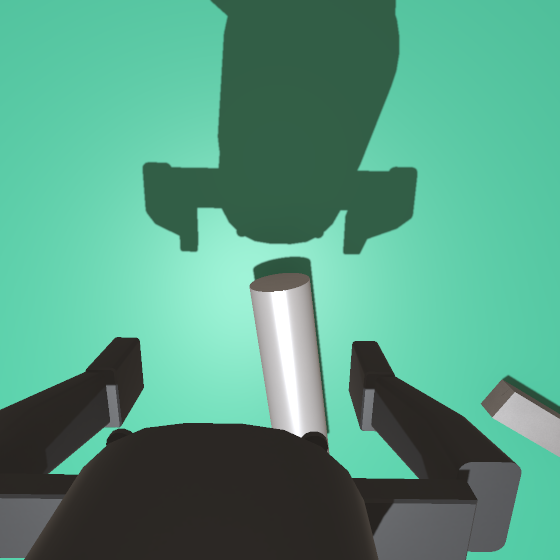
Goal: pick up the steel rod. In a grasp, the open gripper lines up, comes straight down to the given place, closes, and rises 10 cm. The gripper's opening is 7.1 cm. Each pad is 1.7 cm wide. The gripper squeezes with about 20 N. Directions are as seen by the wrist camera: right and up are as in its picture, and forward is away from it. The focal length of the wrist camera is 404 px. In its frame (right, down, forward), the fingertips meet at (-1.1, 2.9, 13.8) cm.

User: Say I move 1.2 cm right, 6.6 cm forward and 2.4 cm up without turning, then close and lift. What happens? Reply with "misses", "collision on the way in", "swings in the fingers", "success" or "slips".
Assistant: slips

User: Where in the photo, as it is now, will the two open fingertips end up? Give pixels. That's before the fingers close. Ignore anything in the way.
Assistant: (210, 289) and (351, 291)
